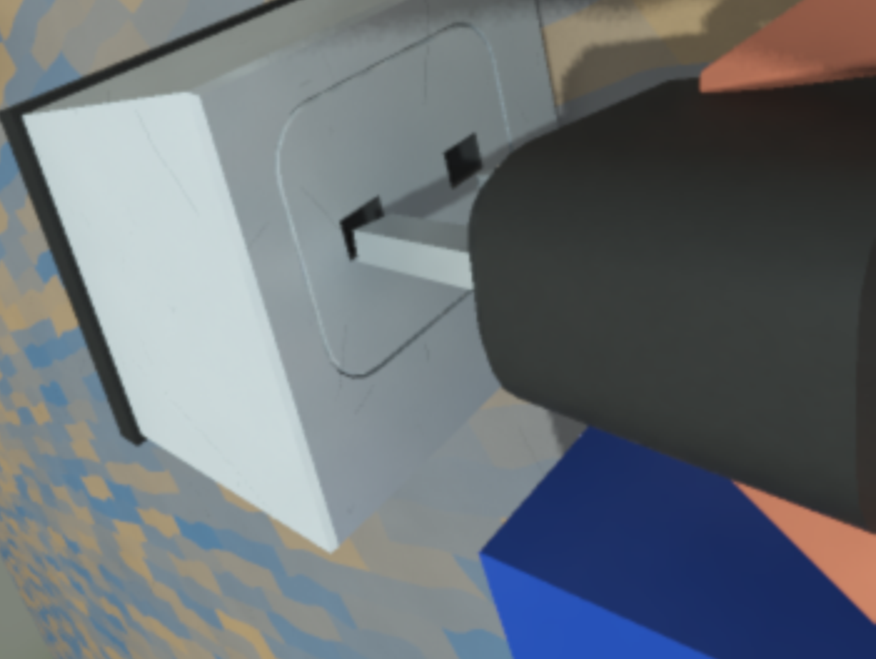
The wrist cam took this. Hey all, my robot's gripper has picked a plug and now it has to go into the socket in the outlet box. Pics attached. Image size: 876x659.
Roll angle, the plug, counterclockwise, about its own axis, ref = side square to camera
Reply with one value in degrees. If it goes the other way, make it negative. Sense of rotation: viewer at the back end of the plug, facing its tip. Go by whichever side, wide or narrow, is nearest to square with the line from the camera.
24

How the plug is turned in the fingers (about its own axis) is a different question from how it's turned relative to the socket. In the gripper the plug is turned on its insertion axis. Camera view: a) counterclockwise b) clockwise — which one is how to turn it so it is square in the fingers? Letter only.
b

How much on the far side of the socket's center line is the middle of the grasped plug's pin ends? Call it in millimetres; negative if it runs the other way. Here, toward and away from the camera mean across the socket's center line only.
-0.5

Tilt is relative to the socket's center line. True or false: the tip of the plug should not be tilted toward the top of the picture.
True

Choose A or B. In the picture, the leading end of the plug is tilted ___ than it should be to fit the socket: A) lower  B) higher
B

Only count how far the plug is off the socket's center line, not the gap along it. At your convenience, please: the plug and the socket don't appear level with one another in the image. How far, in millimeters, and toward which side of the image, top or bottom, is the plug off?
Toward the bottom, 1.9 mm

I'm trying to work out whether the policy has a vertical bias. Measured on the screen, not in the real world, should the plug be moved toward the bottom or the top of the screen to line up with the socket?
Top

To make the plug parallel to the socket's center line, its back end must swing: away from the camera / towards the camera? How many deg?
away, 5°

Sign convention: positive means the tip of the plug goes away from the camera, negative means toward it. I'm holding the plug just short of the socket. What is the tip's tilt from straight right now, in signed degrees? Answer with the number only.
5

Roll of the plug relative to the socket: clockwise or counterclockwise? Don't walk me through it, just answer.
clockwise

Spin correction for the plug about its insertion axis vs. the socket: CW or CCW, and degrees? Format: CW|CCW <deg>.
CCW 5

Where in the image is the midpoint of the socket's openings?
[416, 192]

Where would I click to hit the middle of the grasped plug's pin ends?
[434, 208]

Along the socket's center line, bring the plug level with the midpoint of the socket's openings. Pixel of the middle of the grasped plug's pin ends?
[413, 206]

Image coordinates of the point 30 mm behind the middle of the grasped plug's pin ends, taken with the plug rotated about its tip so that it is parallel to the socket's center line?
[755, 229]

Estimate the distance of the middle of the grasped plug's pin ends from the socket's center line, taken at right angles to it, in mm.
2.0 mm
